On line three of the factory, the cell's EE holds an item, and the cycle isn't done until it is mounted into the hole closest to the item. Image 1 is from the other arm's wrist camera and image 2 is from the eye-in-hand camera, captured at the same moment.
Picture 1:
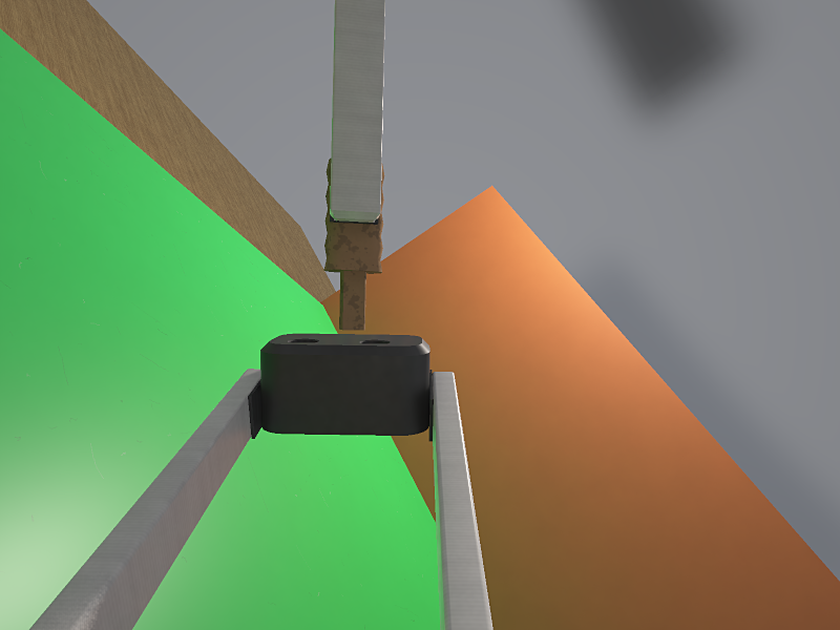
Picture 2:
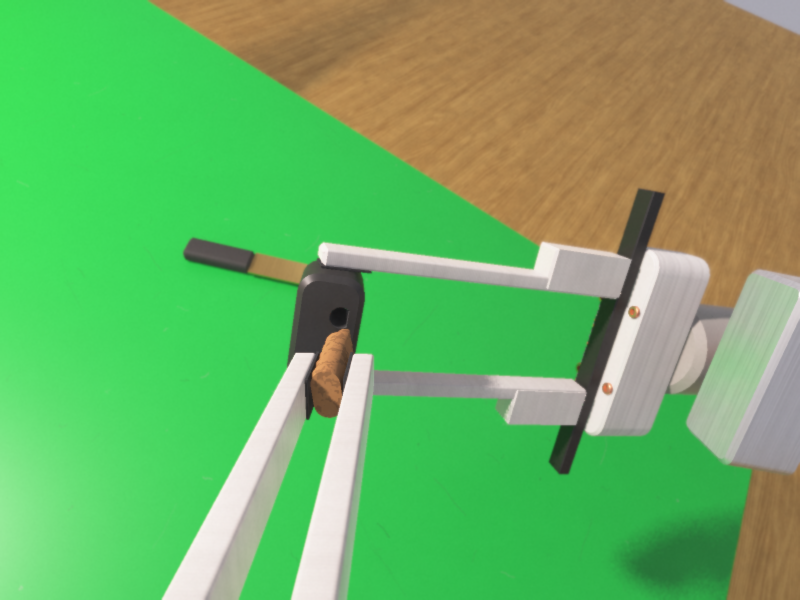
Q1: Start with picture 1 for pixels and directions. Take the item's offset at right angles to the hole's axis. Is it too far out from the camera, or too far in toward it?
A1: Too far in toward the camera, 2 mm.

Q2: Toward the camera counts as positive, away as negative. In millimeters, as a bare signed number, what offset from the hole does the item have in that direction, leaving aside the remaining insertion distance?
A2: 2

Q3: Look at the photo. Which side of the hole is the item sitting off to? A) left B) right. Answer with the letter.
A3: A

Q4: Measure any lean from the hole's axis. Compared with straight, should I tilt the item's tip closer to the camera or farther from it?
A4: Farther from the camera.

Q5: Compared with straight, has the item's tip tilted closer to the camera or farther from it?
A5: Closer to the camera.

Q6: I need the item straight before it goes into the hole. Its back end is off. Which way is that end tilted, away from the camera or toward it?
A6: Away from the camera.
